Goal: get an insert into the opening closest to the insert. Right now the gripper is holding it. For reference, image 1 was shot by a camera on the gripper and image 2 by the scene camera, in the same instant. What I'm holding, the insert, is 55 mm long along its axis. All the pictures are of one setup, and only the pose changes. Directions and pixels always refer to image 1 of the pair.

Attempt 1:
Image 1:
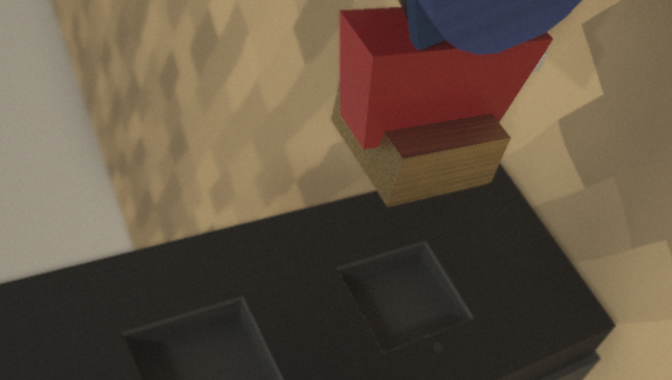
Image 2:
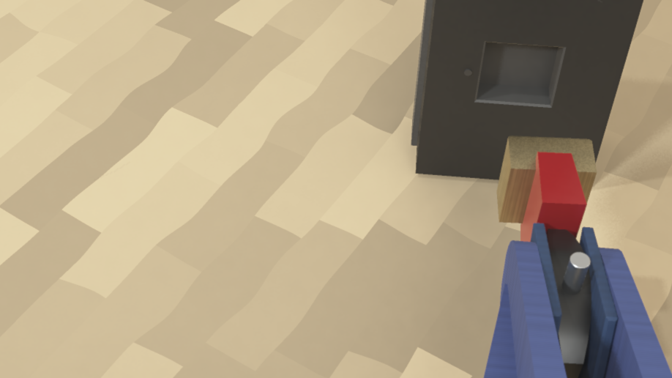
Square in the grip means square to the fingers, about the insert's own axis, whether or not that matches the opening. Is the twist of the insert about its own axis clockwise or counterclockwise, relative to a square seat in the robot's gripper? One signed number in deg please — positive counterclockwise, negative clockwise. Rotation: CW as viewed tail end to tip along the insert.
-0.1

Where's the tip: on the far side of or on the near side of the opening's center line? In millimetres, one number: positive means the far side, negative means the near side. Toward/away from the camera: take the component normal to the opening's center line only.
-2.7

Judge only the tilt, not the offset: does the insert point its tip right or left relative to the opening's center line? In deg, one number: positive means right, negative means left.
0.0

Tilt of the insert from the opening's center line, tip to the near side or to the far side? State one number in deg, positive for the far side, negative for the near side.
-3.5
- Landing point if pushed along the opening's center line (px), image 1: (366, 292)
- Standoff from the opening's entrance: 38.1 mm

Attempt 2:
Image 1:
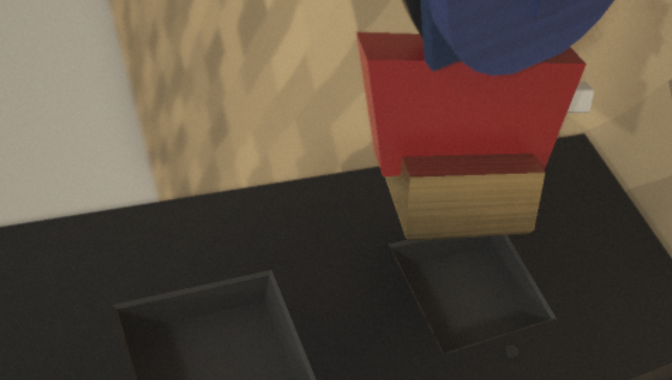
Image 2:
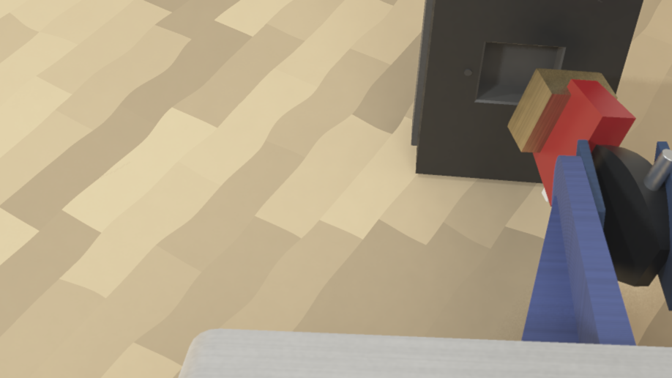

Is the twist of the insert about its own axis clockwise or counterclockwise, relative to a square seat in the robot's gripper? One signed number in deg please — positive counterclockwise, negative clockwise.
-19.5

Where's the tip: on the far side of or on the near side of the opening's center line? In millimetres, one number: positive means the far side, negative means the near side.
+3.0

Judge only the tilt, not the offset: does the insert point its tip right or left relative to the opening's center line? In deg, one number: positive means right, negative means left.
+14.2

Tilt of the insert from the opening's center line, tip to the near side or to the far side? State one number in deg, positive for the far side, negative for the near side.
-13.1
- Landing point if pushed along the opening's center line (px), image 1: (435, 248)
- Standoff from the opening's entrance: 11.0 mm

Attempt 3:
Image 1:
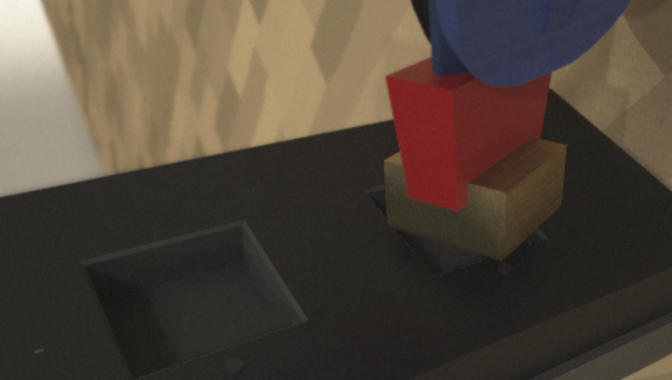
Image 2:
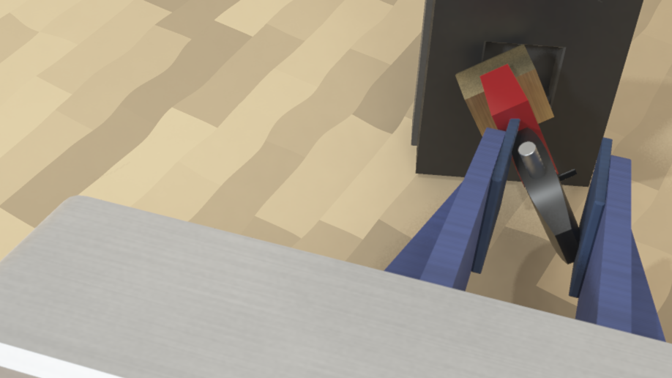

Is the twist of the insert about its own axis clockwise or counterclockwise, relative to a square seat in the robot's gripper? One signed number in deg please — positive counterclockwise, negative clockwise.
+25.3

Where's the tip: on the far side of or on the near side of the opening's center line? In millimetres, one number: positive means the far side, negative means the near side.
-4.0

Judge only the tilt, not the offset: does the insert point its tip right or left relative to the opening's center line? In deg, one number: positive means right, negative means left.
+10.0

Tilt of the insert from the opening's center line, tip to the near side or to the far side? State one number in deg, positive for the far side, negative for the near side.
-10.9
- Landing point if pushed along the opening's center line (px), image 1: (473, 235)
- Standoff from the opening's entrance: 3.3 mm

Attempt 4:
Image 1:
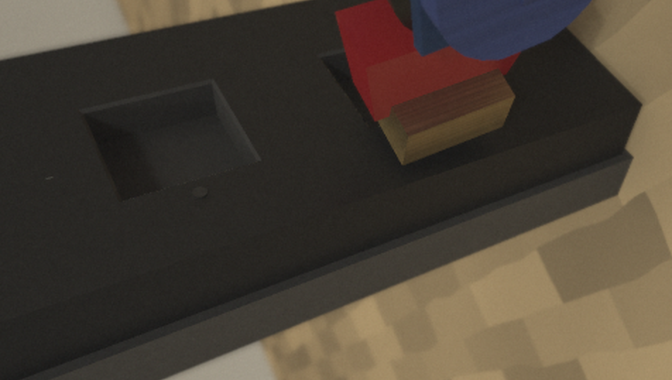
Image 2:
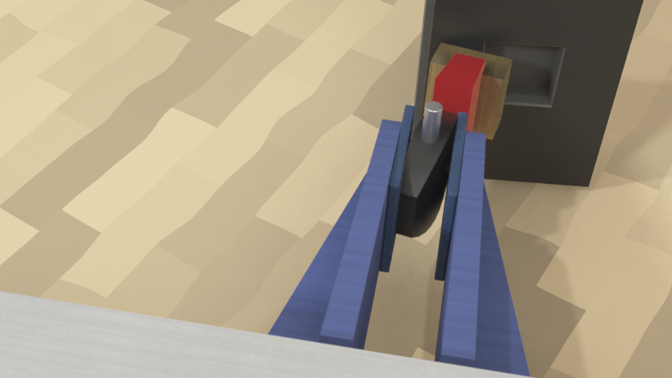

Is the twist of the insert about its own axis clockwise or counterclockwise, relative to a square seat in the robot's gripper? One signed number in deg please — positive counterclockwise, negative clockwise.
0.0

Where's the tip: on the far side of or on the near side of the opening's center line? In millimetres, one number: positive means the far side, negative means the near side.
-10.5

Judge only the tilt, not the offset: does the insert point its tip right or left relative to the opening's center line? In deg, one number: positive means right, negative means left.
-3.0

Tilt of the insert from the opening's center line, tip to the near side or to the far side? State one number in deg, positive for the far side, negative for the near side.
+16.7
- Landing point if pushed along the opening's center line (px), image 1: (424, 121)
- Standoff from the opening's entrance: 4.1 mm

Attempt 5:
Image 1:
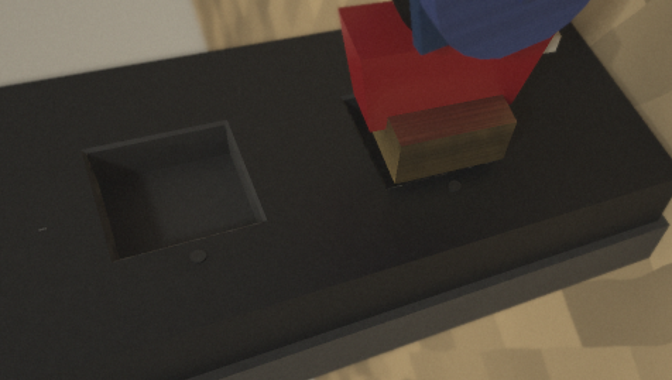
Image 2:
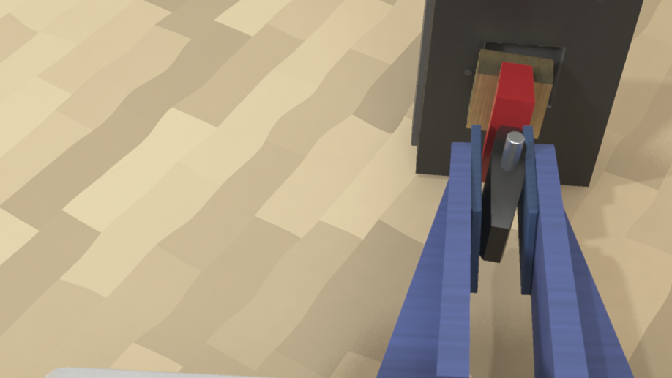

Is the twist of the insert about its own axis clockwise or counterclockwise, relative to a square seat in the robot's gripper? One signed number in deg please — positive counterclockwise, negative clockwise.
-6.9

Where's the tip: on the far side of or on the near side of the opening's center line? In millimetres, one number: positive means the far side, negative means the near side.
-1.8

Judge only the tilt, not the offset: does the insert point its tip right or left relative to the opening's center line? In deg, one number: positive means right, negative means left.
-2.3

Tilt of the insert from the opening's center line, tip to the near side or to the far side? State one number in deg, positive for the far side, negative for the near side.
+4.3
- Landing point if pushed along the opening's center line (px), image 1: (427, 136)
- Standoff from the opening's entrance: 2.0 mm
